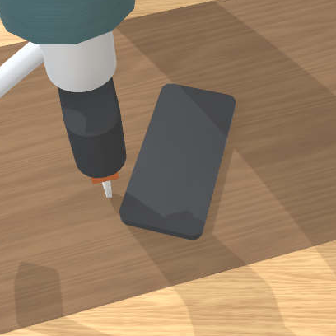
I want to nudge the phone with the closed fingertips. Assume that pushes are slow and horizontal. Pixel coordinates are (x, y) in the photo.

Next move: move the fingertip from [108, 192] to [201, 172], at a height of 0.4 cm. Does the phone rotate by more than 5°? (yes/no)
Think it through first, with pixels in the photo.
In the photo, it goes mostly right.
The center of mass is at [180, 156].
The push's line passes below the center of mass.
Pushing right, below the center of mass, turns it counterclockwise.
Answer: yes
